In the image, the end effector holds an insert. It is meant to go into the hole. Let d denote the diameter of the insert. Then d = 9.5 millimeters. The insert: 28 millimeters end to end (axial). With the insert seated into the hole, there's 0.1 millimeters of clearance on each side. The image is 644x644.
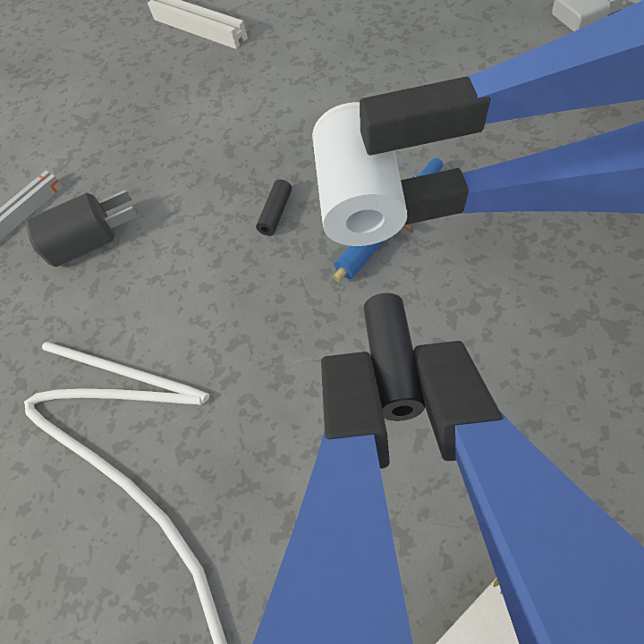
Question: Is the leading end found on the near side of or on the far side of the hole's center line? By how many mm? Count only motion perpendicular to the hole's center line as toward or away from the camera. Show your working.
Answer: Leading end at [383, 306], hole at [365, 221]
Gap along the axis ≈ 23.4 mm
Pushed straight in, it lands at [370, 225]
Its miss has a component of 4.6 px to the far side
Scale that way ≈ 2.33 px/mm
Offset = 4.6 / 2.33 = 2.0 mm
So: 2.0 mm to the far side

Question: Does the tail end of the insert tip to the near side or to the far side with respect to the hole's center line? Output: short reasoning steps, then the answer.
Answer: If it were straight, the insert would be seen about 63° from end-on
It's seen about 52° from end-on
Its tail end leans 63 - 52 = 11° to the near side, so its leading end points to the far side
So: near side

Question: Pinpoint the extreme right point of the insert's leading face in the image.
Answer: [403, 302]

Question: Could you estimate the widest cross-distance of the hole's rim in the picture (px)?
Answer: 39

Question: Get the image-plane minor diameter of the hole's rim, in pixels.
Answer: 23

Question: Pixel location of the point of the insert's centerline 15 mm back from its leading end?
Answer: [392, 358]

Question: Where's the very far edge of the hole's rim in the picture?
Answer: [366, 232]

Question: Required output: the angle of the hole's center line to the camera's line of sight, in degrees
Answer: 54

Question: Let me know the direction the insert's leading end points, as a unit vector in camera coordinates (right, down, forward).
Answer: [-0.07, -0.79, 0.61]

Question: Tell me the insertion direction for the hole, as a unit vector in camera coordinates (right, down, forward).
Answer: [-0.09, -0.89, 0.44]

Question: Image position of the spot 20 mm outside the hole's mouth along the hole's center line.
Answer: [375, 290]

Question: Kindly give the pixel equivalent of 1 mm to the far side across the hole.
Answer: 2.4

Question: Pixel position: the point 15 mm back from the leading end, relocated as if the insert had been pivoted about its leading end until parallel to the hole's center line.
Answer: [392, 364]

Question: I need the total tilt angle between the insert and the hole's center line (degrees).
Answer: 11
